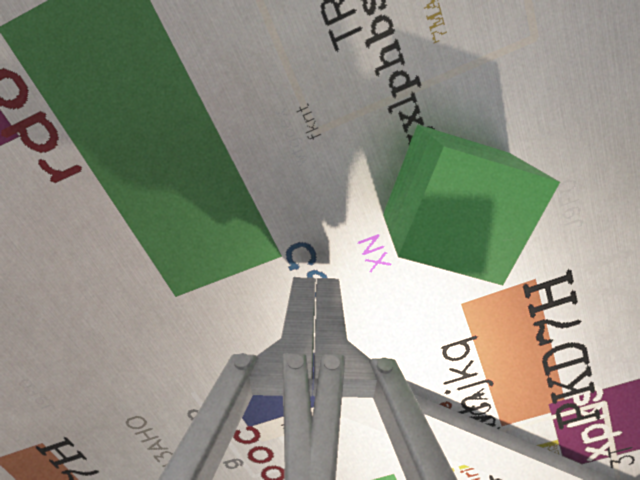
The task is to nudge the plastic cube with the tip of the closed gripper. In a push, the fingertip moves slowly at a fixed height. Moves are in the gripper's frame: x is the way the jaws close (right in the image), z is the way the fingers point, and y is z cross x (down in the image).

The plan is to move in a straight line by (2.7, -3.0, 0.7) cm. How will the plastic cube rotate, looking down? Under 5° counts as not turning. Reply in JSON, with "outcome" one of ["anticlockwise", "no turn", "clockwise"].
{"outcome": "clockwise"}
